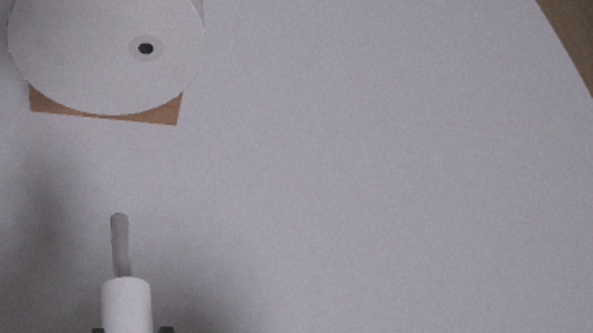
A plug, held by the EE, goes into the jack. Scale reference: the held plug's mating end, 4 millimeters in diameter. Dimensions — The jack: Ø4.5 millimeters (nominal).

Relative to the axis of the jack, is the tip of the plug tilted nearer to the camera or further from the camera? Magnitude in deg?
0 degrees

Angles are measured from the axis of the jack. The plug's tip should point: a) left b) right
b

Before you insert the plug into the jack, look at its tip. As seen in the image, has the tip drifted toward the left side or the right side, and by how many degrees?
The left side, 8 degrees

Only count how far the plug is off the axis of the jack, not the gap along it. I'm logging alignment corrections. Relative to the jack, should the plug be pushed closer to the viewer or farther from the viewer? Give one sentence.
It should be pushed farther from the viewer.

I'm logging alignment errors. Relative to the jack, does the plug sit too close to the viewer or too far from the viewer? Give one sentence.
It sits too close to the viewer.
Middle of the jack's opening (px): (146, 48)
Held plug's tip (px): (119, 215)
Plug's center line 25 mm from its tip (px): (126, 320)
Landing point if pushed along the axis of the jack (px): (133, 38)
